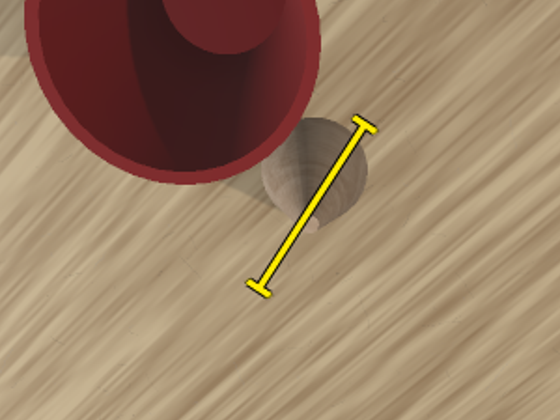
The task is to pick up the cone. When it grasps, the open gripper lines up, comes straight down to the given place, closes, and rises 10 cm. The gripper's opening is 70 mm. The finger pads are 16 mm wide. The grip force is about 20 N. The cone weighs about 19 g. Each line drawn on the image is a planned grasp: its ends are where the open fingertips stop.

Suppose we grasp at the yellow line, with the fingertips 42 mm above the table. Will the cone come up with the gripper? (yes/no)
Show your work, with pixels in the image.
Open fingertips: [258, 288] and [364, 124]
Way in: clear.
The fingers overlap it by 19 mm from their tips.
Width at the pads: 16 mm
Once gripped, the pads press on it about 15° from head-on.
Weight: about 19 g
Center of mass: [313, 184], 0 mm horizontally from the middle of where it's gripped
The pads can hold that.
Answer: yes
